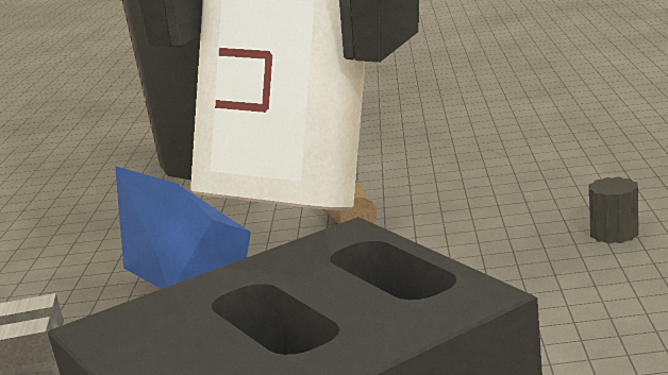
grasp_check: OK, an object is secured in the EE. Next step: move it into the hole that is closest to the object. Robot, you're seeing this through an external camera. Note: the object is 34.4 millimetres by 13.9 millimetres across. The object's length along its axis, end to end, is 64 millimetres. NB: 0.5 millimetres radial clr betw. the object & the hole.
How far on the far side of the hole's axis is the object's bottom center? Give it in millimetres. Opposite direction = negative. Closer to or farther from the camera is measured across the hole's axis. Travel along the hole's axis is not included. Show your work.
Bottom at [271, 201], hole at [273, 316]
Gap along the axis ≈ 21.3 mm
Pushed straight in, it lands at [288, 293]
Its miss has a component of 19.7 px away from the camera
Scale that way ≈ 2.11 px/mm
Offset = 19.7 / 2.11 = 9.3 mm
=> 9.3
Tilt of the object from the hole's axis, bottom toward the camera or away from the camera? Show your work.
If it were straight, the object would be seen about 70° from end-on
It's seen about 86° from end-on
Its upper end leans 86 - 70 = 16° away from the camera, so its bottom points toward the camera
=> toward
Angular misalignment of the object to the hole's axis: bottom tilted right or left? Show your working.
Bottom at [271, 201]
30 mm back along its center line: [282, 51]
If it were straight, that would be at [244, 55]
The difference has a component of 38.9 px right
At about 5.2 px/mm, that's 38.9 / 5.2 = 7.5 mm
Its upper end leans asin(7.5 / 30) = 14° that way, so its bottom points left
=> left
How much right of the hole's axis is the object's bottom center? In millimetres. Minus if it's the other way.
3.9
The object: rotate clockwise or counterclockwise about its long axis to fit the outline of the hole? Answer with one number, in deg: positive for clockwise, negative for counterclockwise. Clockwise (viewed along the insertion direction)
31
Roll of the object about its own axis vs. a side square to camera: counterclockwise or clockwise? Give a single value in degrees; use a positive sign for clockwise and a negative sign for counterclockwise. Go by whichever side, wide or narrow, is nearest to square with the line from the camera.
30
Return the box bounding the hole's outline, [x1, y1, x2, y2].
[211, 284, 339, 354]
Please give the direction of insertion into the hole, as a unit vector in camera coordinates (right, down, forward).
[0.08, 0.90, 0.43]
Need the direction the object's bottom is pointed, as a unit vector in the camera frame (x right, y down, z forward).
[-0.10, 0.99, 0.11]
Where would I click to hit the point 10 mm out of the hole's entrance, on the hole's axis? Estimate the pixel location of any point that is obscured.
[264, 272]
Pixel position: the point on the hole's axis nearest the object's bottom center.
[254, 220]
